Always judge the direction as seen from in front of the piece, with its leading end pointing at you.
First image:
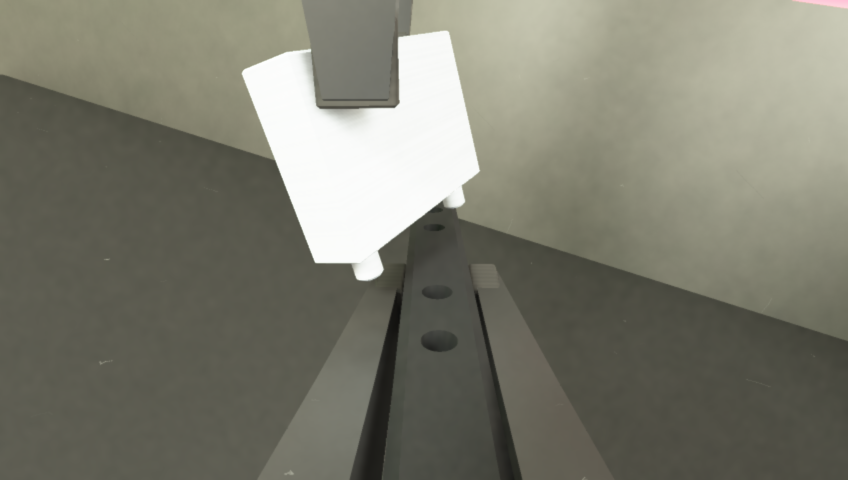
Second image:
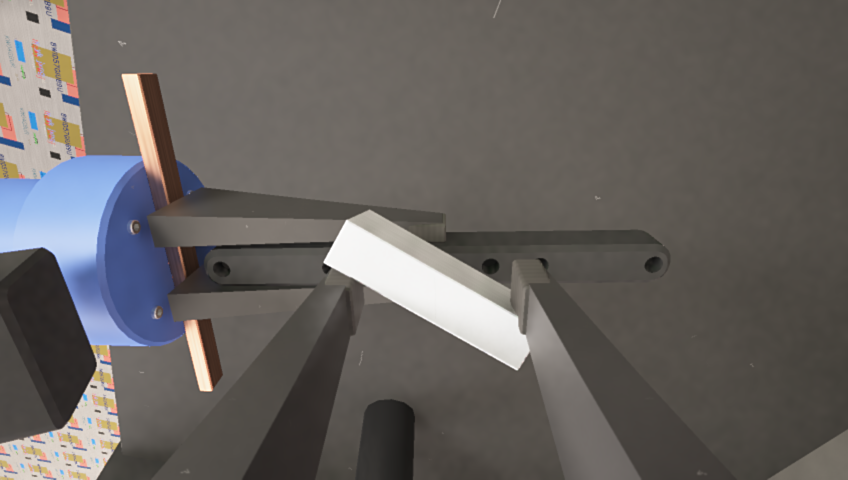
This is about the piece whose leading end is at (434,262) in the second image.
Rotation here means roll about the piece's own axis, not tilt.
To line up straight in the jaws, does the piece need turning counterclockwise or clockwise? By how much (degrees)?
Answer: 31° clockwise

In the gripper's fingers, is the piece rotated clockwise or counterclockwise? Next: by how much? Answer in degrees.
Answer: 31° counterclockwise
